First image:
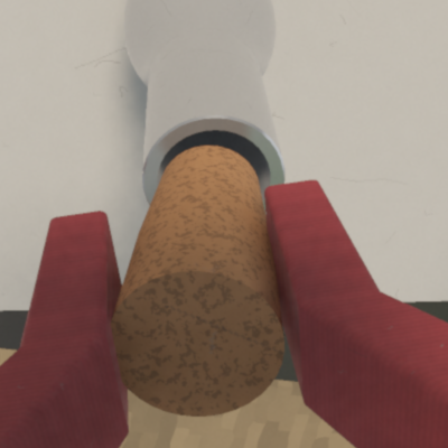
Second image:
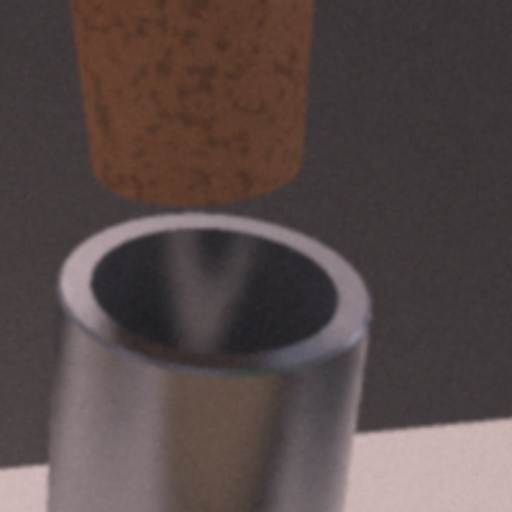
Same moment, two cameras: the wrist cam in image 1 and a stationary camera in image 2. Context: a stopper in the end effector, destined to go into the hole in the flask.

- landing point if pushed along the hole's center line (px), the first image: (207, 163)
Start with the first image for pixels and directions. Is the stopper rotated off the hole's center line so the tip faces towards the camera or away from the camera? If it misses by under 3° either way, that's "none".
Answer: away
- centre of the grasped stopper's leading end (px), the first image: (209, 191)
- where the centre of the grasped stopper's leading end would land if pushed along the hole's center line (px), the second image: (188, 269)
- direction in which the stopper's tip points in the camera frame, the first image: [0.01, -0.40, 0.92]
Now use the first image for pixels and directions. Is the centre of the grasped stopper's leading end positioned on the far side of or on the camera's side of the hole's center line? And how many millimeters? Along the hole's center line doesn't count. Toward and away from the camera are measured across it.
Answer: camera's side, 3.7 mm
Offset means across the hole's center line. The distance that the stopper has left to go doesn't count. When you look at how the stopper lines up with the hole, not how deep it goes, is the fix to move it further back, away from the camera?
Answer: Yes
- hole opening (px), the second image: (214, 288)
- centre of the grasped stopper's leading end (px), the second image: (197, 162)
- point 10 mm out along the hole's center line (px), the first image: (216, 209)
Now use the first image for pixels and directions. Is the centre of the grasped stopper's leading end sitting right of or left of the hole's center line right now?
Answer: left
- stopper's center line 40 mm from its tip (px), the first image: (197, 329)
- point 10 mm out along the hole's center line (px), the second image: (224, 180)
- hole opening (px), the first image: (214, 180)
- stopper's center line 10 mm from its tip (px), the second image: (193, 43)
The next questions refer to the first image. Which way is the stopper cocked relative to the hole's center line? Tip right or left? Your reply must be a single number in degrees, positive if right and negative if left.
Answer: 4
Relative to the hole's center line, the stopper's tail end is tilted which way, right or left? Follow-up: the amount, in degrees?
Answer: left, 4°
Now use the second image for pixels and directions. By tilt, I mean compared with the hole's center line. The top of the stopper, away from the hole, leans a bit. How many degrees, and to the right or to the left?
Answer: 6° to the left
